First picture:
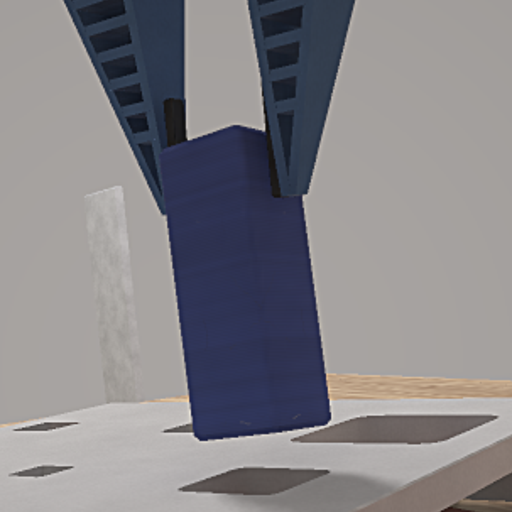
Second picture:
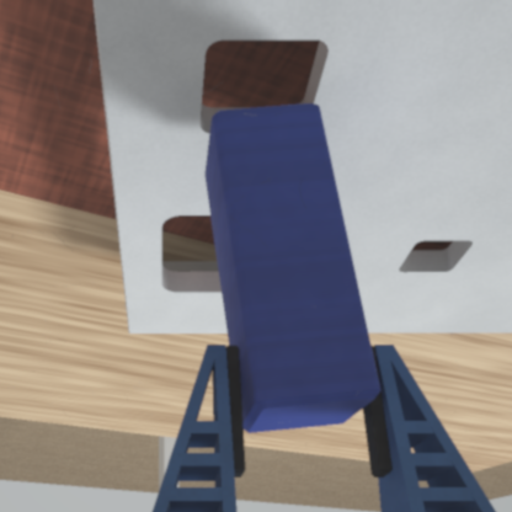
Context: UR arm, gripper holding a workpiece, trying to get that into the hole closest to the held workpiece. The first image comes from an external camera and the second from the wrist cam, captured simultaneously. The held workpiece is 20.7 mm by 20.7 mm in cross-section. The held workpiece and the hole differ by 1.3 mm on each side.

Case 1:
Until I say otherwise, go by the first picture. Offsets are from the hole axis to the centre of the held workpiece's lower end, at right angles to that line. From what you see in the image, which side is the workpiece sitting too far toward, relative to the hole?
The right
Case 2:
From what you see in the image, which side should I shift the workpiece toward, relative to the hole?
The left
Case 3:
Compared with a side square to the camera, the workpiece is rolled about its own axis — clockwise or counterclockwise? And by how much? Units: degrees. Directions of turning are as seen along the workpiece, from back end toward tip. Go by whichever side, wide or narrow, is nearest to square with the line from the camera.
35 degrees clockwise
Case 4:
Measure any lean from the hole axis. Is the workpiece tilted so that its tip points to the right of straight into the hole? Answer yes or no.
yes
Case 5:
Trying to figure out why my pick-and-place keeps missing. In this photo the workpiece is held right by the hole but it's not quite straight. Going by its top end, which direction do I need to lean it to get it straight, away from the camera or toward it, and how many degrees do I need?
Toward the camera, 7°
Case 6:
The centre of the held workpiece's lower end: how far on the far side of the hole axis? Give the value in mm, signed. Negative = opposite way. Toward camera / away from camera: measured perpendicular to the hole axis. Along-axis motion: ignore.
3
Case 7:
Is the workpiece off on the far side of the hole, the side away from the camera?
Yes
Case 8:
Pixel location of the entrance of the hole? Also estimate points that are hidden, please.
(254, 480)
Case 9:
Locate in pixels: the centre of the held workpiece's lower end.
(263, 433)
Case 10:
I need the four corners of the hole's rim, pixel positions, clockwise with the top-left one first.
(171, 490), (240, 466), (336, 470), (271, 496)
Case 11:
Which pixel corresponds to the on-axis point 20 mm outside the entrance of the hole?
(244, 378)
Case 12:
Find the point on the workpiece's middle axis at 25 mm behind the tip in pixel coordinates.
(247, 307)
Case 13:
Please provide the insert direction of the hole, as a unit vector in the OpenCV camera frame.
[0.10, 0.99, 0.08]
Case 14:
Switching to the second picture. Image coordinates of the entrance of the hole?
(259, 91)
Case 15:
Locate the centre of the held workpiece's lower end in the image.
(257, 139)
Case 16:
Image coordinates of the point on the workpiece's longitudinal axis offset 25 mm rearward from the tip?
(277, 248)
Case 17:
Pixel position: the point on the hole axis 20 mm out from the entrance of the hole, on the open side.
(266, 170)
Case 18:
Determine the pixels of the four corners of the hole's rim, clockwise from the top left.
(206, 40), (332, 39), (305, 133), (199, 134)
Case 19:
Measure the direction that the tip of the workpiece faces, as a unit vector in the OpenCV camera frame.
[-0.10, -0.95, 0.29]
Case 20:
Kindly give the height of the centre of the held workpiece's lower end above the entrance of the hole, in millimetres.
9
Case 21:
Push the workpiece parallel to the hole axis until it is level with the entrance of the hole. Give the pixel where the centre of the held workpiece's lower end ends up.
(255, 107)
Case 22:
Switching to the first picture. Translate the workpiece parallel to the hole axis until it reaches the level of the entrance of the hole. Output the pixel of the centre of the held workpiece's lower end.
(268, 476)
